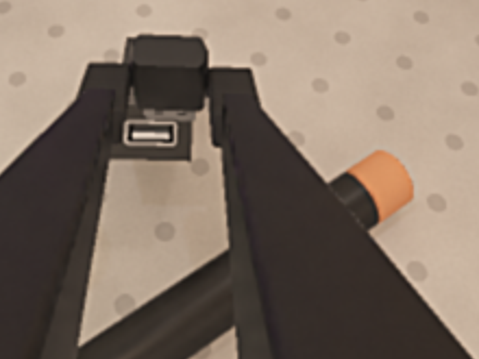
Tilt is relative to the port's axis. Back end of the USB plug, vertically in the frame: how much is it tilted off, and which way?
29°, up
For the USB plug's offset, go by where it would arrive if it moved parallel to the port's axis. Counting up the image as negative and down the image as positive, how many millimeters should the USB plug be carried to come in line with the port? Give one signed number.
+10.3 mm
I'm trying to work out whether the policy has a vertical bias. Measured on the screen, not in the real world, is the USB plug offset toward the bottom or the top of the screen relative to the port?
Top
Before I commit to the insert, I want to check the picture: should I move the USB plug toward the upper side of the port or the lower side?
Move it toward the lower side in the picture.
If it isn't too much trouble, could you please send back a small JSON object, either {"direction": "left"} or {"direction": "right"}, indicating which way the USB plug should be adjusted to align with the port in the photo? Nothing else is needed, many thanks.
{"direction": "left"}
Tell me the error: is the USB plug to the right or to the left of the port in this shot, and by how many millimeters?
To the right, 5.7 millimeters
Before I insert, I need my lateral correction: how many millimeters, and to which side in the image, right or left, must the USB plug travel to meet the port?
5.7 mm, left
